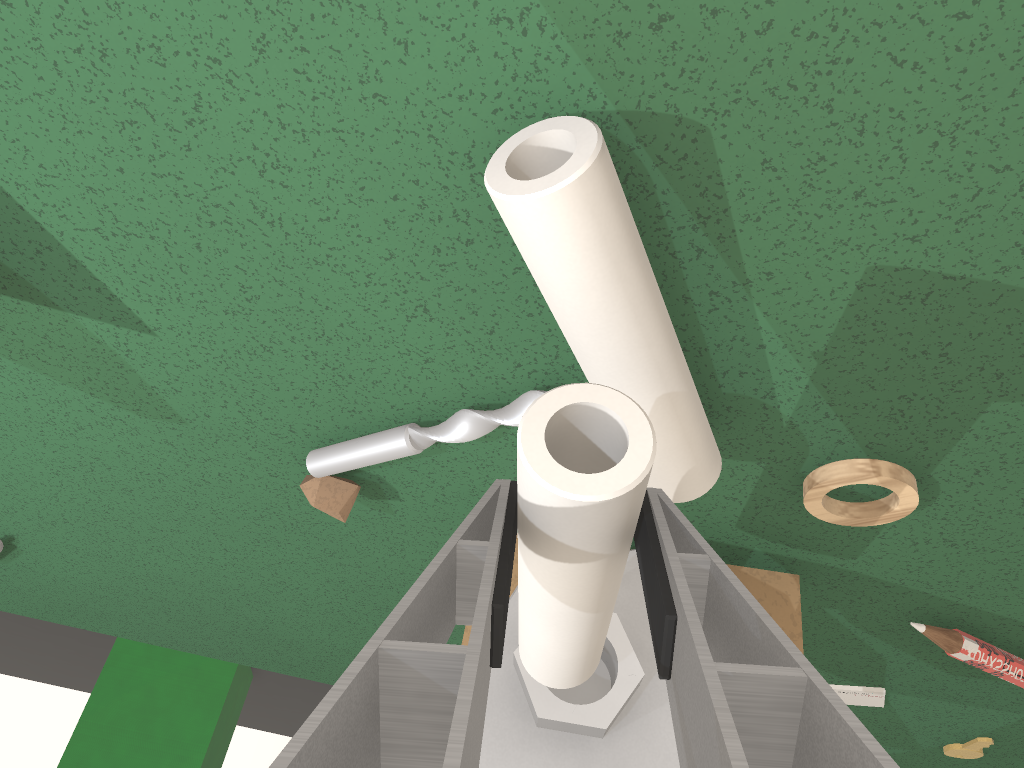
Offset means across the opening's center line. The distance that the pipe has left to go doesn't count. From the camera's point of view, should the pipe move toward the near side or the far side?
Toward the far side.
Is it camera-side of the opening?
Yes.
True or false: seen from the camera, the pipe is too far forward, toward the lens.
True
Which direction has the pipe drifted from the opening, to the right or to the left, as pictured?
It has drifted to the left.
